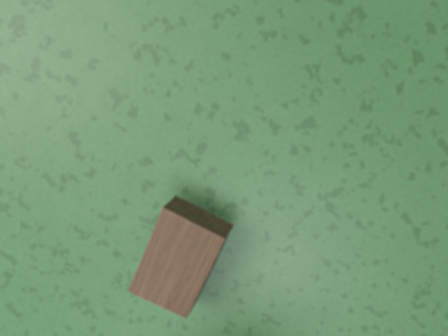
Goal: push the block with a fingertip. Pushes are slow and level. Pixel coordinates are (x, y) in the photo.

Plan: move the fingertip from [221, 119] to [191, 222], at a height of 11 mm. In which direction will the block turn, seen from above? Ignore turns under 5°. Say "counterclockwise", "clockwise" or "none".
none
